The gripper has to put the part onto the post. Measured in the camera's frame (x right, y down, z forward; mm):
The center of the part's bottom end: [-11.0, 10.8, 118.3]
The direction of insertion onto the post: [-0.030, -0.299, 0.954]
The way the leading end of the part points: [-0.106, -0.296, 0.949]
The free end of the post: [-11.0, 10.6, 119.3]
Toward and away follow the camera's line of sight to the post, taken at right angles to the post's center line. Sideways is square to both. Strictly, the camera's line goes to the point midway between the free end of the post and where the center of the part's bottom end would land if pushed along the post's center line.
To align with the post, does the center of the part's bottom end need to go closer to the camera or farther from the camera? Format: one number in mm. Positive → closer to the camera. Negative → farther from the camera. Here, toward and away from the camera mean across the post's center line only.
-0.1

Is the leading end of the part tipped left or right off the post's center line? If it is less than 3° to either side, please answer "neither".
left

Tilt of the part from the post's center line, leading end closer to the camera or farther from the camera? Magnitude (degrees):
farther, 1°
